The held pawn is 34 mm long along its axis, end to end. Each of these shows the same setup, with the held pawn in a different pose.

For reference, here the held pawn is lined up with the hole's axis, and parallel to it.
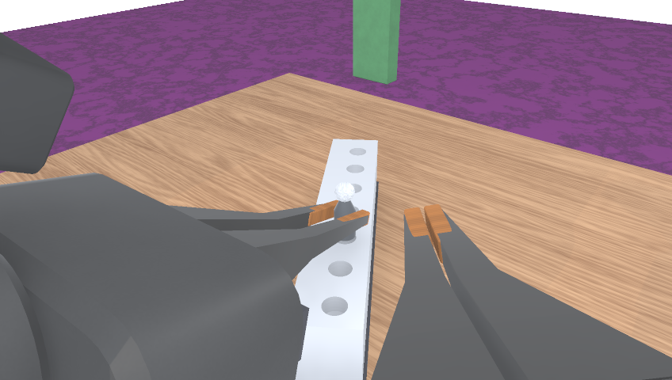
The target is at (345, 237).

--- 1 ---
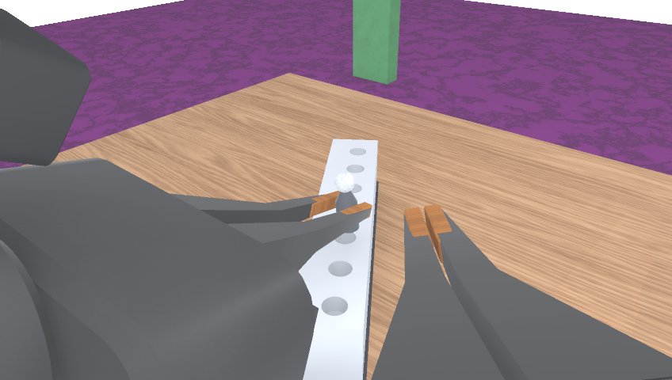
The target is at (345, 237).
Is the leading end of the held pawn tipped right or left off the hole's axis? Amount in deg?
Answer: 4° right
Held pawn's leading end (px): (348, 227)
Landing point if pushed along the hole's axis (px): (348, 237)

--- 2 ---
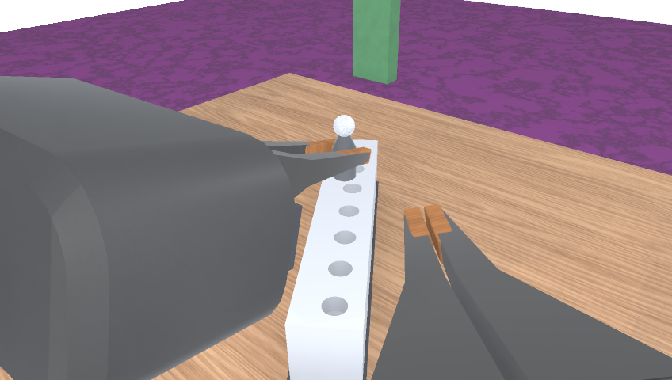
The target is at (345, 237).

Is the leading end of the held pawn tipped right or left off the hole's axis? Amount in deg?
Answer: 0°
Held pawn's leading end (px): (344, 176)
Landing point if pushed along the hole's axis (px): (344, 237)

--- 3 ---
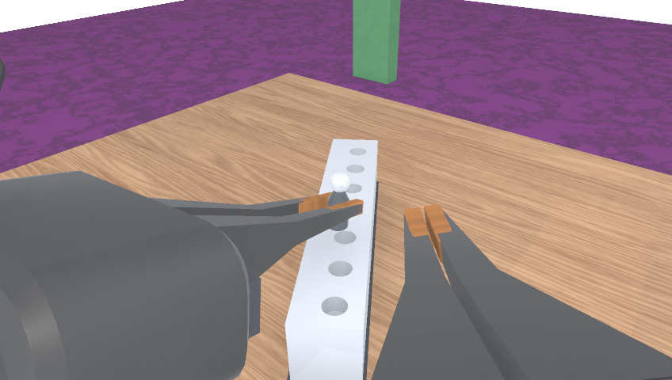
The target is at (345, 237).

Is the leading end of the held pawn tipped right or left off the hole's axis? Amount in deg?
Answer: 3° left
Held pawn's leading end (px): (337, 225)
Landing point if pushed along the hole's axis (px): (337, 235)

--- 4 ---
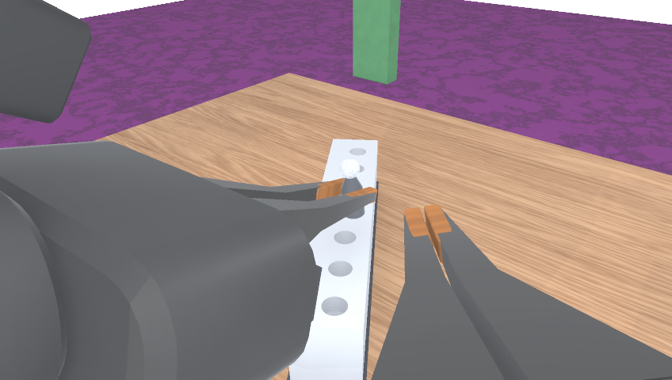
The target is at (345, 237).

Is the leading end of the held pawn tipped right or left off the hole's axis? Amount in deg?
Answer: 5° right
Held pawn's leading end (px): (354, 213)
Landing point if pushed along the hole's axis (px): (354, 230)

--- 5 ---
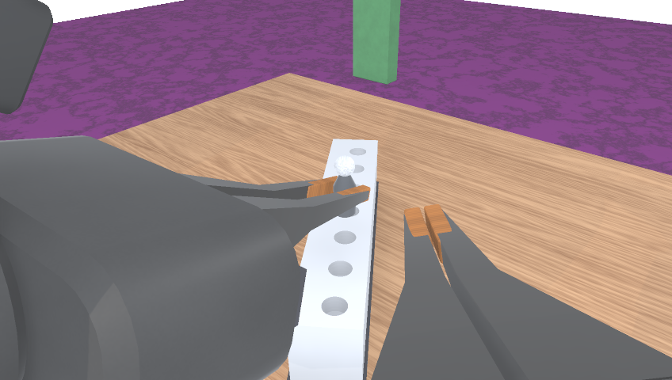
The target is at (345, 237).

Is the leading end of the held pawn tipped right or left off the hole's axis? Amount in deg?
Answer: 0°
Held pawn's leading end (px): (344, 211)
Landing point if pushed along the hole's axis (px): (344, 237)

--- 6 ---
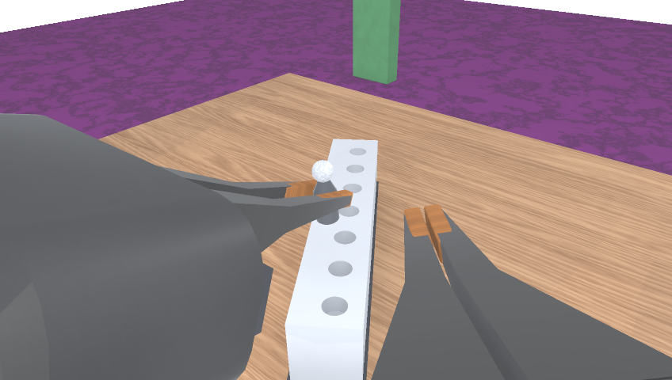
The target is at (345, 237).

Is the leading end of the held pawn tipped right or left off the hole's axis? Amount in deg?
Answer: 4° right
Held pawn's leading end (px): (327, 218)
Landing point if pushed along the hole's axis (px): (328, 253)

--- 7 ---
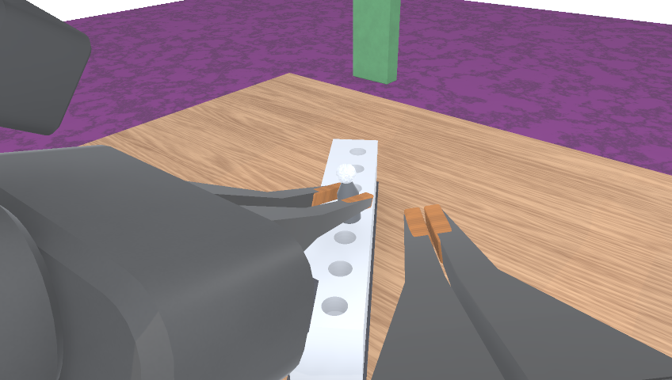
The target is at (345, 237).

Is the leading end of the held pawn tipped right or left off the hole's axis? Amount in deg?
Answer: 5° right
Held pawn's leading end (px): (350, 218)
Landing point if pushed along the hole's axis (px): (350, 232)
